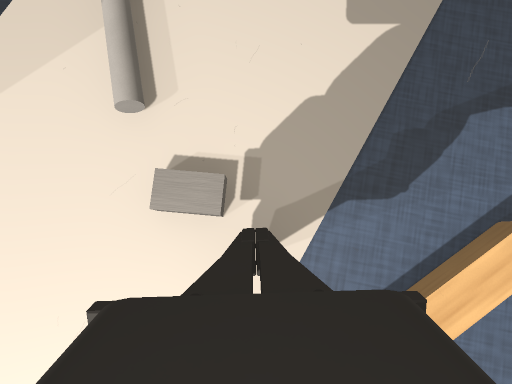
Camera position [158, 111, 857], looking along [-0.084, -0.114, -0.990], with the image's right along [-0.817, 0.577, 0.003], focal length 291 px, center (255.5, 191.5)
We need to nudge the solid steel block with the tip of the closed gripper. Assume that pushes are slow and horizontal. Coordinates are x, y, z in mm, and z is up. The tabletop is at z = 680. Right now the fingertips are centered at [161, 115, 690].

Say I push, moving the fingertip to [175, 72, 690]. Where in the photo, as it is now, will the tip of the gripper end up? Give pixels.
[192, 195]

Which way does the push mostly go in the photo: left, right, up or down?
left

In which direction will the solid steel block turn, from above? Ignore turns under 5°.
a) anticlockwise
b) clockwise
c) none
c
